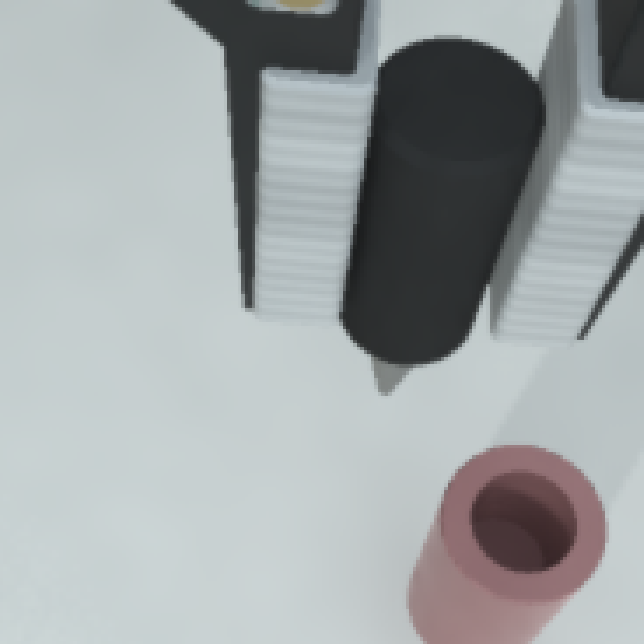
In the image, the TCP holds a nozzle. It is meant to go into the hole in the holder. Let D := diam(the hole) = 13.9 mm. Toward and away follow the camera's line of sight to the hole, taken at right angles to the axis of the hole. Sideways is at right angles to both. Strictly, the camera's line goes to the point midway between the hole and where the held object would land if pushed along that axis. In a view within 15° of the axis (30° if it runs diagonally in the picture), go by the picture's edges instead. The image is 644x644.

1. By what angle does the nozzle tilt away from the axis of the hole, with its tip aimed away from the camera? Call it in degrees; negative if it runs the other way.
-4

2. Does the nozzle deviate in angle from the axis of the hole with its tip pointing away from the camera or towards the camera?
Towards

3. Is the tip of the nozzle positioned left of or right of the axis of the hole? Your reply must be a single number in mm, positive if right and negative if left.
-23.2

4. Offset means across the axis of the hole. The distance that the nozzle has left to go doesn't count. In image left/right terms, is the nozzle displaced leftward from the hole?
Yes

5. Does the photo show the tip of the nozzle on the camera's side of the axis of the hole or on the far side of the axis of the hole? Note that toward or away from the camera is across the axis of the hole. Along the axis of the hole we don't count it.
Far side

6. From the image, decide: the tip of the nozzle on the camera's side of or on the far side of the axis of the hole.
Far side

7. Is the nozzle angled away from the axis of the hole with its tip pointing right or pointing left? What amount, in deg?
1° left
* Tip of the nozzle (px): (385, 387)
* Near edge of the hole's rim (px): (507, 569)
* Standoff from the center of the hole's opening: 1.8 mm
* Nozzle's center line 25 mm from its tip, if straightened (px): (403, 299)
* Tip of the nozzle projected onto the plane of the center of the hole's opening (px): (384, 393)
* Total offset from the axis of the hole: 25.2 mm
